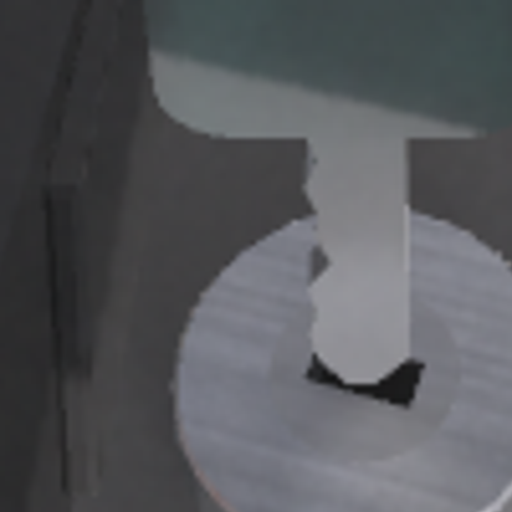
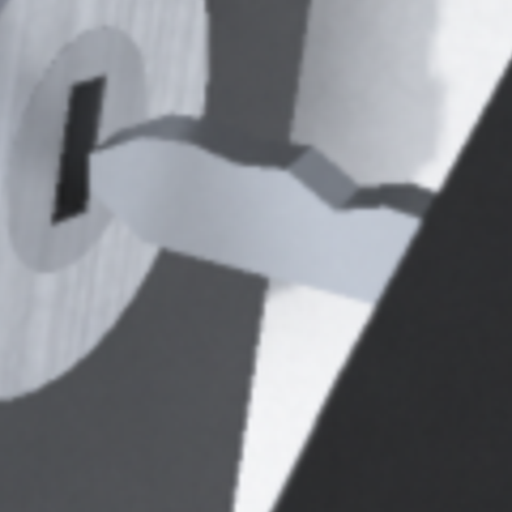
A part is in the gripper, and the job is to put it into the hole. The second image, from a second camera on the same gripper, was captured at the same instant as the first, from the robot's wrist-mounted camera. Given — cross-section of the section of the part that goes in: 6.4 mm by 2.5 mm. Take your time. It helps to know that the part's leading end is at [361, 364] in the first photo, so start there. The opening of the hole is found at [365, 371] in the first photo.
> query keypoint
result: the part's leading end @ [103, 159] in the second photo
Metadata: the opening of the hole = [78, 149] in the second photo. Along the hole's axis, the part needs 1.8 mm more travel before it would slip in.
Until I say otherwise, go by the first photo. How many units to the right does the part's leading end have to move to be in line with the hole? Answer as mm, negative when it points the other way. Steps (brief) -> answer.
Tip at [361, 364], hole at [365, 371]
Gap along the axis ≈ 1.8 mm
Pushed straight in, it lands at [362, 379]
Its miss has a component of 3.2 px to the left
Scale that way ≈ 15.54 px/mm
Offset = 3.2 / 15.54 = 0.2 mm
=> 0.2
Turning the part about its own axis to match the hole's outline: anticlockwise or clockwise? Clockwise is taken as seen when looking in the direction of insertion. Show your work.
Across its tip, its midline runs from [346, 364] to [376, 364]
Matched to the hole, that would run from [347, 360] to [375, 368]
So it's rolled about 17° anticlockwise
=> Clockwise
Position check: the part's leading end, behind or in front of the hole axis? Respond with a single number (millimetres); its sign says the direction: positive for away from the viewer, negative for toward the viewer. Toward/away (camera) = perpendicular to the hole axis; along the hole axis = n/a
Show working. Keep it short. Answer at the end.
The first photo: tip at [361, 364], hole at [365, 371]
The second photo: tip at [103, 159], hole at [78, 149]
Let g be the gap along the axis, d the offset away from the first photo's camera, and s the offset to the right in the first photo
s ≈ -0.2 mm
In the first photo it looks 0.4 mm out along the axis: 0.5 g + 0.87 d = 0.4
In the second photo it looks 1.3 mm out along the axis: 0.87 g + 0.38 d + 0.31 s = 1.3
Solving: g = 1.8 mm, d = -0.6 mm
=> -0.6
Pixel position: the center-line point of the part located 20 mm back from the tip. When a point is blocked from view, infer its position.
[353, 183]
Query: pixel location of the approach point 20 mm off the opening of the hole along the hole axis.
[357, 193]
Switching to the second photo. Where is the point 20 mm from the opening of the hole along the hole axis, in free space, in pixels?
[440, 244]
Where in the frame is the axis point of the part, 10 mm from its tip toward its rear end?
[282, 206]
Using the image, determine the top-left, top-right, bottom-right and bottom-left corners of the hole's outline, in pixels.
[69, 84], [107, 73], [86, 212], [49, 226]
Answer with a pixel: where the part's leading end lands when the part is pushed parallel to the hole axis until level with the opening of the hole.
[72, 151]
